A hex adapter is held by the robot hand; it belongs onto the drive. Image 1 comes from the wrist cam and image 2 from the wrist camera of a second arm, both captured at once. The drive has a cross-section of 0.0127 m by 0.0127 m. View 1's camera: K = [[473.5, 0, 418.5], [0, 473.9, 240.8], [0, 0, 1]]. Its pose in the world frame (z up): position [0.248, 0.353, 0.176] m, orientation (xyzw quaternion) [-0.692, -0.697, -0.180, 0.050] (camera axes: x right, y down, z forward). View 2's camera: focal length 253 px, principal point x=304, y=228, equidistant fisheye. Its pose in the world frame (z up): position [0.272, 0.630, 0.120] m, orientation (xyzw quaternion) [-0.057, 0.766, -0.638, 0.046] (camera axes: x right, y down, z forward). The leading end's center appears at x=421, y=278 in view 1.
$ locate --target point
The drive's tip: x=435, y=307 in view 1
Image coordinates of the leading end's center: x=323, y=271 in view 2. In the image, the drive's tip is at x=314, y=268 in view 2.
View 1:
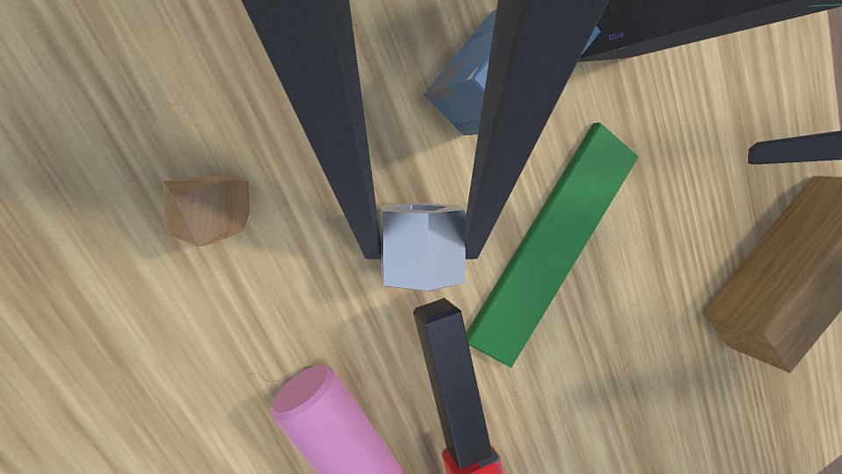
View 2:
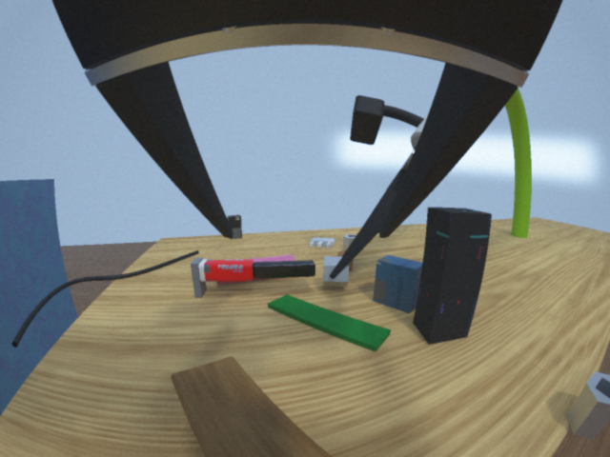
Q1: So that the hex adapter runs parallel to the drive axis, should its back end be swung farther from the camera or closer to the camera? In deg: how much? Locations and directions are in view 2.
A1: farther, 13°

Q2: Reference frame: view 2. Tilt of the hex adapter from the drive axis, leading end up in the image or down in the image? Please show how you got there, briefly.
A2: Leading end at x=323, y=271
20 mm back along its center line: x=344, y=271
If it were straight, that would be at x=343, y=270
The difference has a component of 1.8 px down in the image
At about 1.03 px/mm, that's 1.8 / 1.03 = 1.7 mm
Its back end leans asin(1.7 / 20) = 5° that way, so its leading end points up in the image
Answer: up

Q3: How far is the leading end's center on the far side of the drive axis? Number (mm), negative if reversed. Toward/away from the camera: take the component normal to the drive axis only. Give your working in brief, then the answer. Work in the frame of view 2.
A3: View 2: leading end at x=323, y=271, drive at x=314, y=268
View 1: leading end at x=421, y=278, drive at x=435, y=307
Let g be the gap along the axis, d the offset away from view 2's camera, and s the offset downward in view 2
s ≈ 3.3 mm
In view 2 it looks 8.8 mm out along the axis: 0.99 g - 0.16 d = 8.8
In view 1 it looks -2.3 mm across the axis (right is positive): -1.0 d + 0.08 s = -2.3
Solving: g = 9.3 mm, d = 2.6 mm
Answer: 2.6
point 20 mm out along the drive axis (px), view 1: x=421, y=248
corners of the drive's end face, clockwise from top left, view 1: x=415, y=307, x=444, y=297, x=456, y=307, x=425, y=318
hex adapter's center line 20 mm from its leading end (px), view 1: x=421, y=217
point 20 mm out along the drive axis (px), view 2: x=335, y=267
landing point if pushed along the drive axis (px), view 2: x=314, y=271
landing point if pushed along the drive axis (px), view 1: x=427, y=304
